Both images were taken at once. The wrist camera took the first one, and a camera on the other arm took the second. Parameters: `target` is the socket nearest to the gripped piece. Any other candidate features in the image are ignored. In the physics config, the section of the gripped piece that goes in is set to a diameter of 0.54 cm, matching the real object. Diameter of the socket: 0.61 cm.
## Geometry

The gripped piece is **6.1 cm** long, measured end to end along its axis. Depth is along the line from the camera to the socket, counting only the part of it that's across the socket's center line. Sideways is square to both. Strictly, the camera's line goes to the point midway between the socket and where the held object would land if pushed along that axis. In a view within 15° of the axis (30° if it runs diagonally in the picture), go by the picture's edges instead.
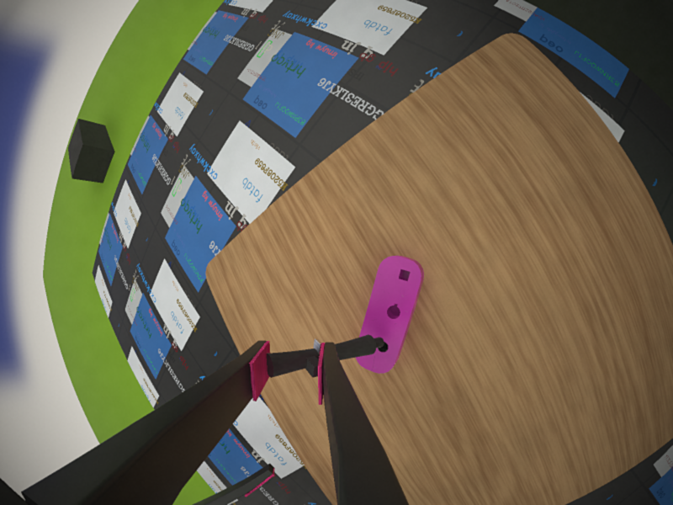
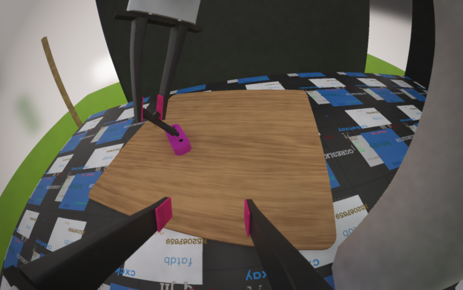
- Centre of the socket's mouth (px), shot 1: x=382, y=346
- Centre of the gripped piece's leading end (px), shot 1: x=380, y=341
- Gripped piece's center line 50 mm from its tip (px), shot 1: x=292, y=361
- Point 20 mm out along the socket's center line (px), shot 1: x=371, y=359
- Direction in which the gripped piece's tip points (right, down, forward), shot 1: [0.83, 0.00, 0.56]
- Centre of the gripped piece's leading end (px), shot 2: x=178, y=135
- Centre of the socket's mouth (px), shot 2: x=181, y=140
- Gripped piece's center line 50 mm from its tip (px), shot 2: x=149, y=116
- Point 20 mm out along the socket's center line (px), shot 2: x=176, y=127
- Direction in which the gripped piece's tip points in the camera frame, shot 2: [0.47, 0.38, 0.79]
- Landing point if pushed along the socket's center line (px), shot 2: x=179, y=138
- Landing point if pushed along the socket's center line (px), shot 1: x=384, y=338
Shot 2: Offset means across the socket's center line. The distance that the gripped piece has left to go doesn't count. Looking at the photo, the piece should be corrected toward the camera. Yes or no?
Yes
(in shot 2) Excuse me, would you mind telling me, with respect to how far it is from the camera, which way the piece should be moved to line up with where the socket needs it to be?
Nearer the camera
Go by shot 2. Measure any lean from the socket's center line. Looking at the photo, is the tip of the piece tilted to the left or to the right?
To the right.
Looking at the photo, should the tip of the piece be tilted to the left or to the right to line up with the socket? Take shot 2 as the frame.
To the left.
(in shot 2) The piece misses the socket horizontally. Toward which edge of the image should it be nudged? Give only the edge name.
right
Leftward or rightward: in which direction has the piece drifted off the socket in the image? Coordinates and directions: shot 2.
Leftward
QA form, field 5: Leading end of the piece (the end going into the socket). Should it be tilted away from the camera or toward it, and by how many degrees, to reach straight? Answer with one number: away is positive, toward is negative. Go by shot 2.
-11°
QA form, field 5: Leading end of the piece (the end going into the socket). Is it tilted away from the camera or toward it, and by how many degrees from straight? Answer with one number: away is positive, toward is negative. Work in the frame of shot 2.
11°
